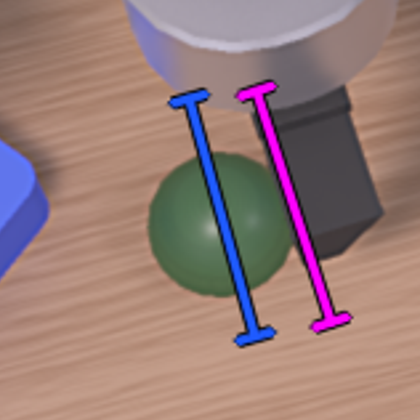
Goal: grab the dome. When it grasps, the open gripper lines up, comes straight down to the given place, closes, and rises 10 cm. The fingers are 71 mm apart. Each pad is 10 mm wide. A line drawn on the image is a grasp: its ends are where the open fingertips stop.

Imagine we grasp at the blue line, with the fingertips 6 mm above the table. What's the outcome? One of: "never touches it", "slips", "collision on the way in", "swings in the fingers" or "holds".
holds
